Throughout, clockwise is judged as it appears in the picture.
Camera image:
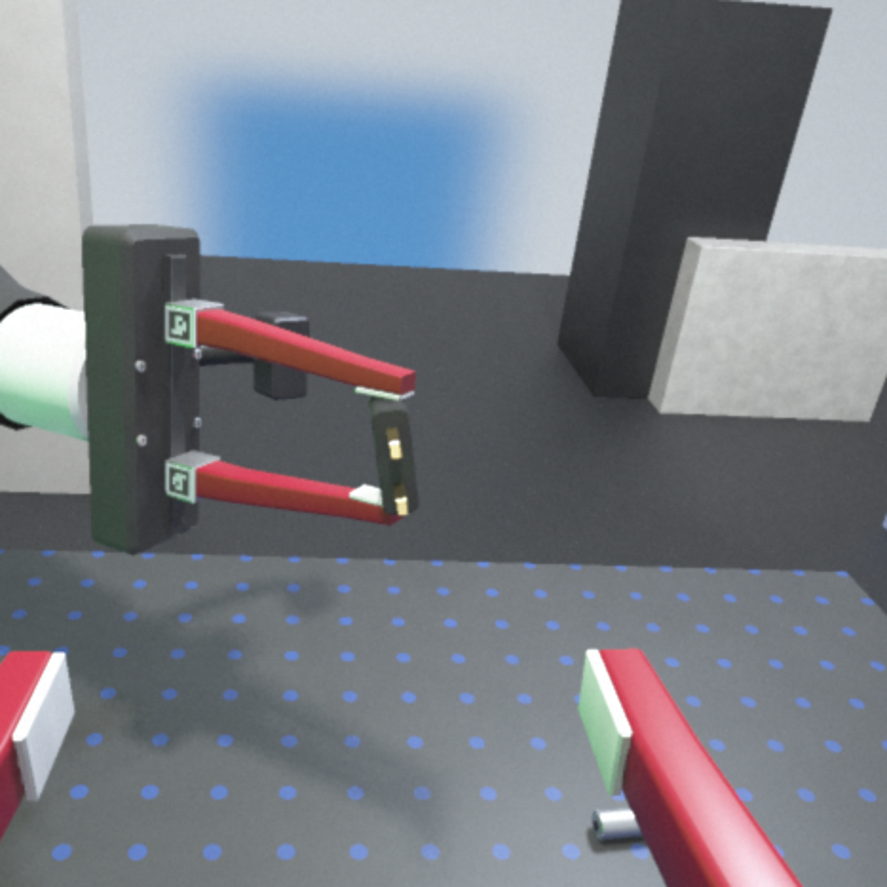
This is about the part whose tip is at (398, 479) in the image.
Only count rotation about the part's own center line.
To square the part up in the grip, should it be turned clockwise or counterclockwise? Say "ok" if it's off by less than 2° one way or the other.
clockwise
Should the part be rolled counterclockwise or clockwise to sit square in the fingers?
clockwise
